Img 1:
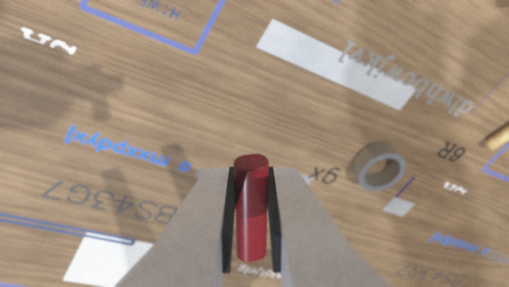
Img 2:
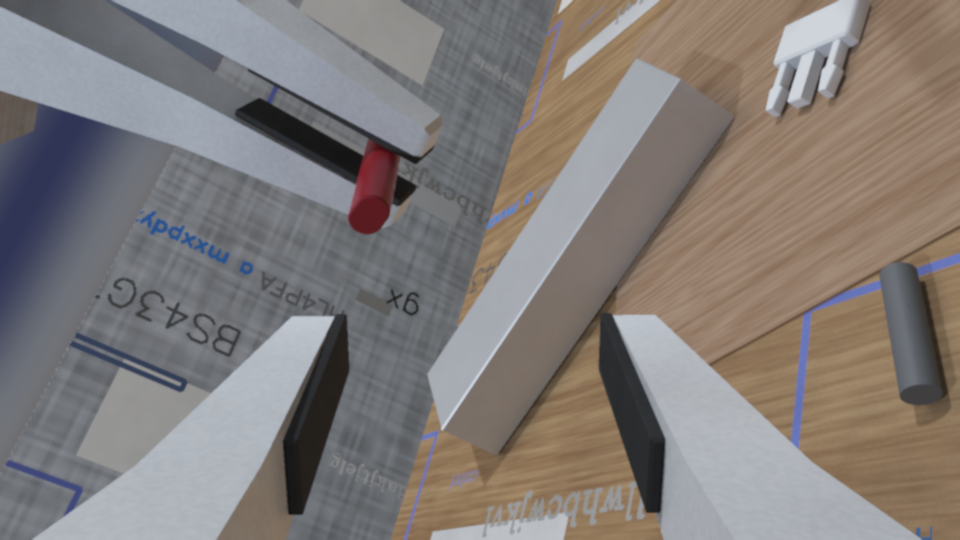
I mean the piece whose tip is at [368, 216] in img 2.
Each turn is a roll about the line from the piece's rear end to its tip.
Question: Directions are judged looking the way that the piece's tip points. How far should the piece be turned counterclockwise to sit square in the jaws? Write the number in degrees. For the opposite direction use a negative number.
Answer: -12
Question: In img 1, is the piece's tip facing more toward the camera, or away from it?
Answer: away
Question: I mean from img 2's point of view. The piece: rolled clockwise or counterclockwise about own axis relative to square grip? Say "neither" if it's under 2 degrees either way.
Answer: clockwise
